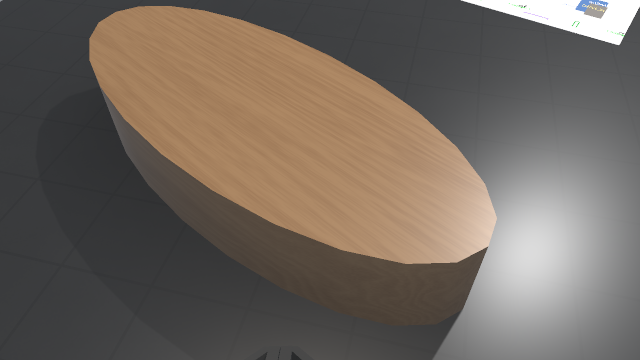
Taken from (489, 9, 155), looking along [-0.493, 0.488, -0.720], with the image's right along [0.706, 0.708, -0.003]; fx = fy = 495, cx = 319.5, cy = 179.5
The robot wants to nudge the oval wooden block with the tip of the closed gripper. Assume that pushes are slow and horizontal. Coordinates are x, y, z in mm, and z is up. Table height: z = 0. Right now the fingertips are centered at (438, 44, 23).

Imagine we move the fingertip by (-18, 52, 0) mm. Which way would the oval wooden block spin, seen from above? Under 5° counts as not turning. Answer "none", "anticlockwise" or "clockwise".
anticlockwise
